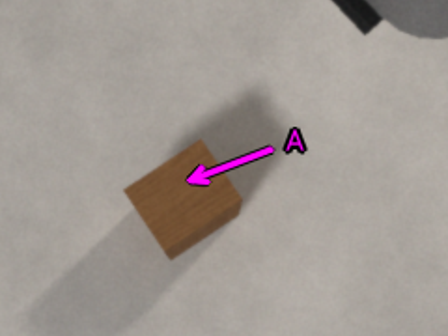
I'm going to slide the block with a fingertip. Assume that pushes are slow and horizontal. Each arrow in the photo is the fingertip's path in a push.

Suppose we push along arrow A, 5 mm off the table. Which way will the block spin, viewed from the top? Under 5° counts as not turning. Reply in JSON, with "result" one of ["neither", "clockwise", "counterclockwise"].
{"result": "counterclockwise"}

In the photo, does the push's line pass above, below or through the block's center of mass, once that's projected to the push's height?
Above it
